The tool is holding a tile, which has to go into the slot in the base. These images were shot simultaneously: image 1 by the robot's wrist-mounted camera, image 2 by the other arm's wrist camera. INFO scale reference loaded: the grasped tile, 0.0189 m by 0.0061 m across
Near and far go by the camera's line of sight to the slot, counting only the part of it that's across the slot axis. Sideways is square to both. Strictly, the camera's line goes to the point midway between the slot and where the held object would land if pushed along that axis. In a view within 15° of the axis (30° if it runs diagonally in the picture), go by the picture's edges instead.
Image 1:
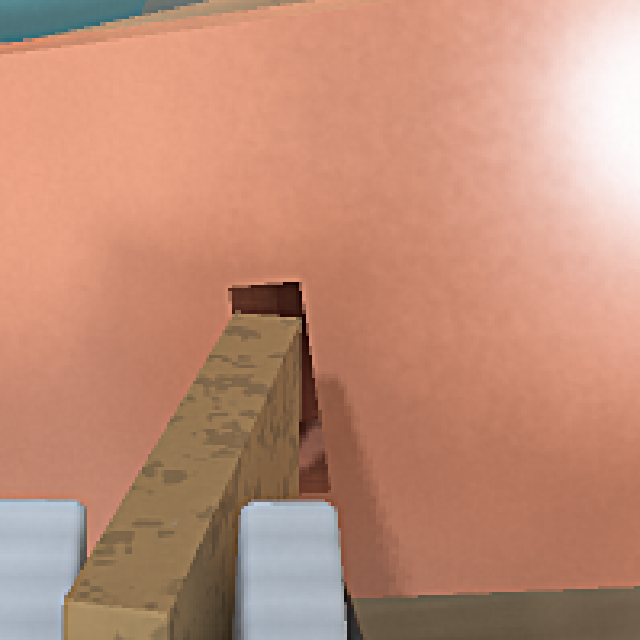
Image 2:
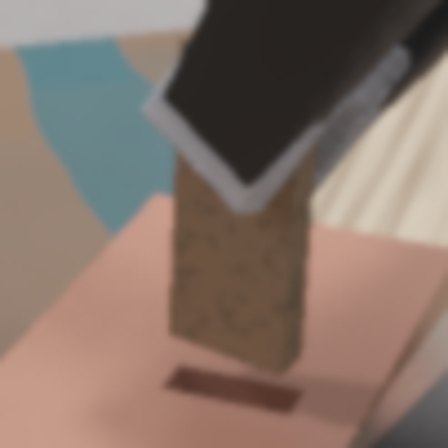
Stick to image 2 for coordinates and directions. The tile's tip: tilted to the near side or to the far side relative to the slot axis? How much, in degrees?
Far side, 1°
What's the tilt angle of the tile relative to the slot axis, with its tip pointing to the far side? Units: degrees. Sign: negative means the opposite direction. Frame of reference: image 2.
1
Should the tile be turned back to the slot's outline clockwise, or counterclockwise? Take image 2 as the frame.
counterclockwise
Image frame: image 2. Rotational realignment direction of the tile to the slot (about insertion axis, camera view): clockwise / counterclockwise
counterclockwise
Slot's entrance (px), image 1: [279, 388]
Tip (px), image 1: [266, 418]
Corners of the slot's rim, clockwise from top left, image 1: [228, 287], [300, 280], [331, 491], [259, 496]
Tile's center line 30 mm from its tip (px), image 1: [184, 608]
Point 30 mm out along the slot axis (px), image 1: [201, 537]
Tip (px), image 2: [234, 347]
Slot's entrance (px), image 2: [232, 389]
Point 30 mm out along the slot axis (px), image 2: [233, 202]
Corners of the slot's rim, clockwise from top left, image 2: [178, 364], [305, 390], [289, 415], [160, 388]
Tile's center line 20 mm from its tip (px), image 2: [241, 222]
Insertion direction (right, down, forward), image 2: [-0.01, 0.92, 0.39]
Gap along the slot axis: 0.70 cm
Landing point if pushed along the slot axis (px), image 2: [234, 389]
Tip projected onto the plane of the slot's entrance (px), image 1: [281, 390]
